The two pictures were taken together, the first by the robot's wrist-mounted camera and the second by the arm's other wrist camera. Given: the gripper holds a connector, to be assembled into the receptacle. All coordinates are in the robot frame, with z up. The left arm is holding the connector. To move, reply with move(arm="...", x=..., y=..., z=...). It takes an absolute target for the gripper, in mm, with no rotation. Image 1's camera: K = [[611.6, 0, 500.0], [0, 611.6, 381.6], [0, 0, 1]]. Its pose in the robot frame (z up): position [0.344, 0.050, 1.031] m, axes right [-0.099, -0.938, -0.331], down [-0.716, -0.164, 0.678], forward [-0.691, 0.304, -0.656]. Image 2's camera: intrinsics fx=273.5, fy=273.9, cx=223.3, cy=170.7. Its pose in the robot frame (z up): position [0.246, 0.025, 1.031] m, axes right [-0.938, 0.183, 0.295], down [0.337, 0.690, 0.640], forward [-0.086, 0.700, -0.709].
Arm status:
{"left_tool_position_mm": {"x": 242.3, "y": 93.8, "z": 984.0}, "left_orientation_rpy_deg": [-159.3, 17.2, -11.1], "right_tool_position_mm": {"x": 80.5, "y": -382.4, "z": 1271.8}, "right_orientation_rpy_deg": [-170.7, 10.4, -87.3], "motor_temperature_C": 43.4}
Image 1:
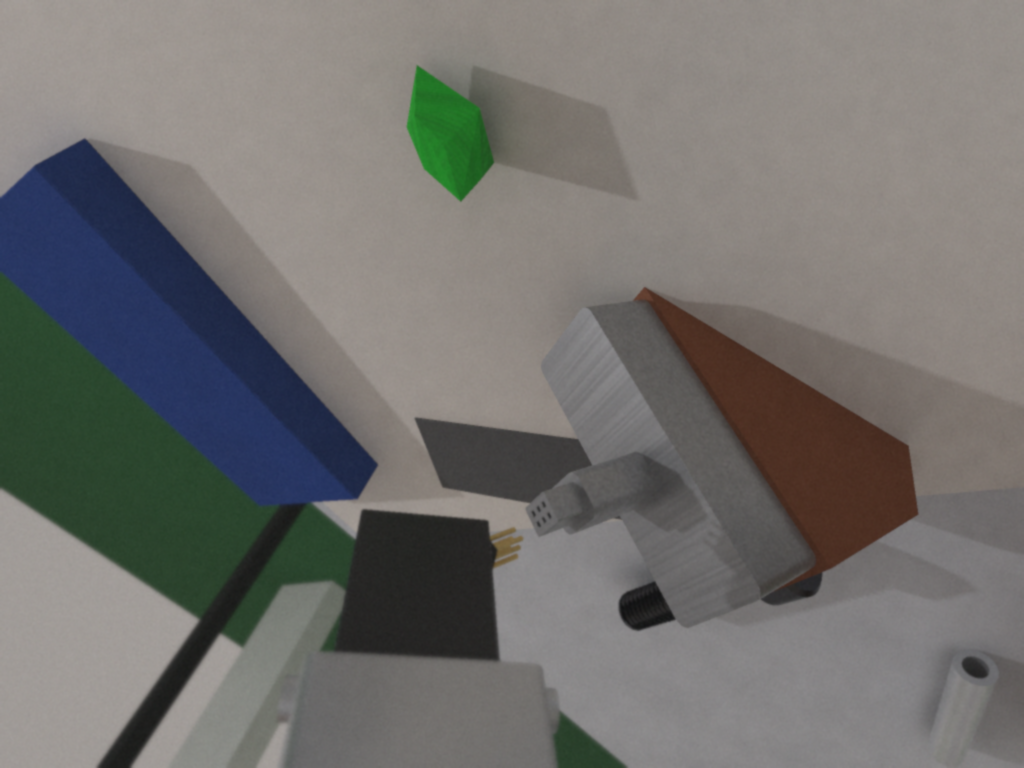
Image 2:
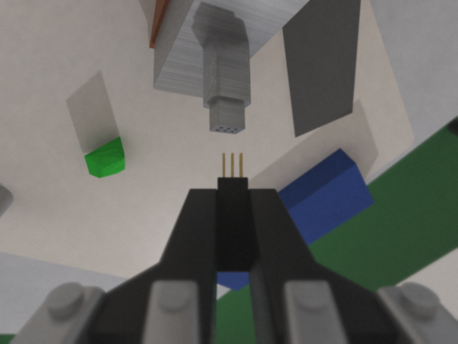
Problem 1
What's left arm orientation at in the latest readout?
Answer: [-159.3, 17.2, -11.1]
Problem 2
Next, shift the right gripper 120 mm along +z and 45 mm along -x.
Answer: move(arm="right", x=35.5, y=-382.4, z=1391.8)
